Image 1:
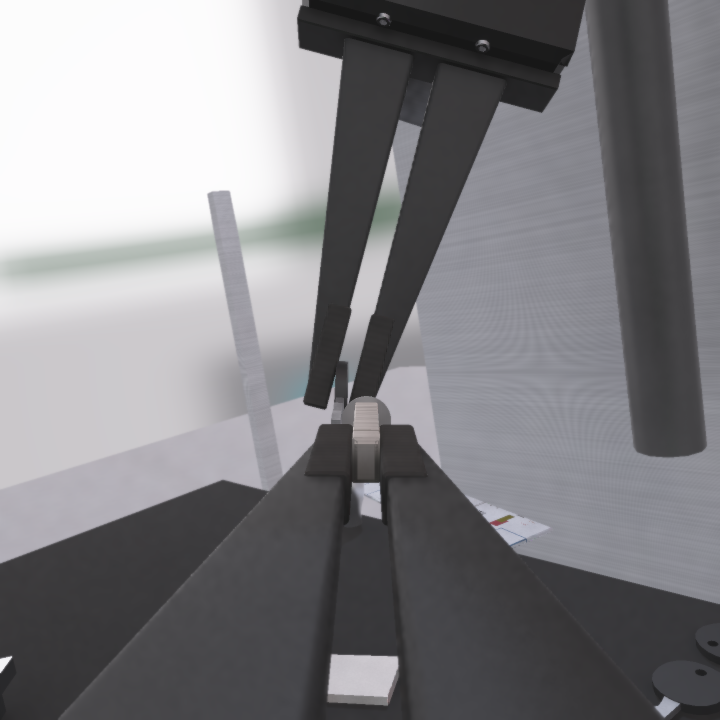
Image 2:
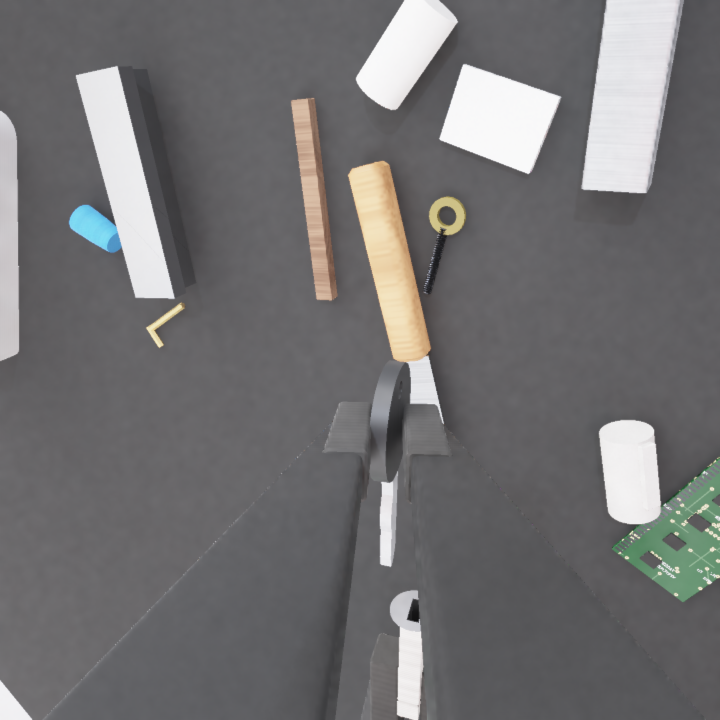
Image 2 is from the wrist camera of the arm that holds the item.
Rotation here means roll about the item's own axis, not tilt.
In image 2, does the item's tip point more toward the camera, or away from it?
Away
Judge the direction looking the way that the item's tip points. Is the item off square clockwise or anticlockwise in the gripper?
Clockwise
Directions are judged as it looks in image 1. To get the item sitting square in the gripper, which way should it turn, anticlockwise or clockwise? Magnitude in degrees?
12 degrees clockwise
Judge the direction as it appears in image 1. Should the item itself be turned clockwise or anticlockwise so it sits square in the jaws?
Clockwise
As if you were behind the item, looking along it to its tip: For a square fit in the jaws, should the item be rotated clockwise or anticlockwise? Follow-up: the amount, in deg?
12 degrees anticlockwise
